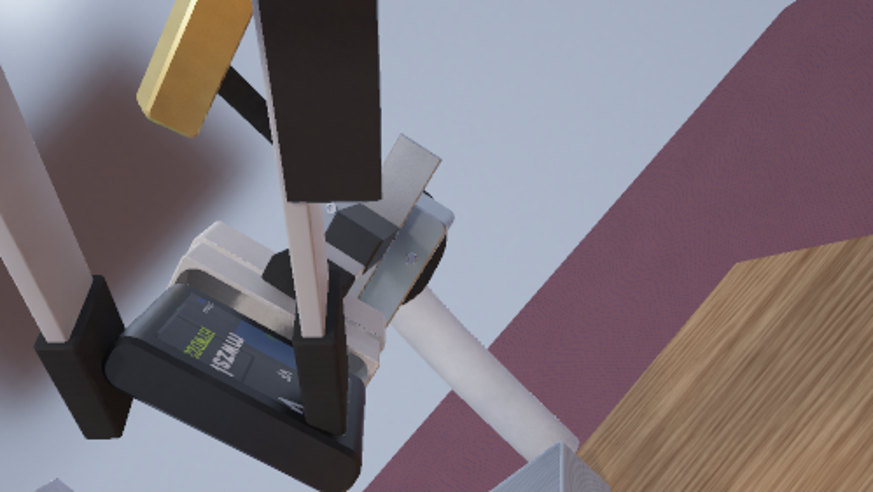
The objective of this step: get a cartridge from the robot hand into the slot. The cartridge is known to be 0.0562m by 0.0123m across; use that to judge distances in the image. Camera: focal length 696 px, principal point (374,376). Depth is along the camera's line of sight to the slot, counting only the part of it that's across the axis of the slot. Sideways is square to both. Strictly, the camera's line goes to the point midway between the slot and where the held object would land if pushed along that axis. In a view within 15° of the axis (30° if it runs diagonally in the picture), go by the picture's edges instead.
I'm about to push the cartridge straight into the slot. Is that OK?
Yes. It's lined up and straight, so guide it straight in.
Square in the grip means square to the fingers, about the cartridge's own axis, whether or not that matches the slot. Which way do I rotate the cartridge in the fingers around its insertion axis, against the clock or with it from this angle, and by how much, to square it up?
Against the clock, 32°
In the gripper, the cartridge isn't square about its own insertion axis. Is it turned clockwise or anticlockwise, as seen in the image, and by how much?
clockwise, 32°
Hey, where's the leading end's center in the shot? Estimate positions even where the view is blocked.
(265,350)
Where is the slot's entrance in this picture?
(271,334)
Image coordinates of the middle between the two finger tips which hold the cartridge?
(221,400)
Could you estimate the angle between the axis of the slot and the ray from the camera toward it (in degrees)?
21°
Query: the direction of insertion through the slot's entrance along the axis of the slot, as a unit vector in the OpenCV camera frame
[0.01, -0.39, 0.92]
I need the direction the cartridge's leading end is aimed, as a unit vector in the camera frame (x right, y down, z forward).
[0.01, -0.39, 0.92]
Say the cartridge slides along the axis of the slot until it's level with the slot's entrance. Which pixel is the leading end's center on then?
(272,335)
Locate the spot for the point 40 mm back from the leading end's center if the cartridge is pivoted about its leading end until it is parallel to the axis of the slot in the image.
(234,420)
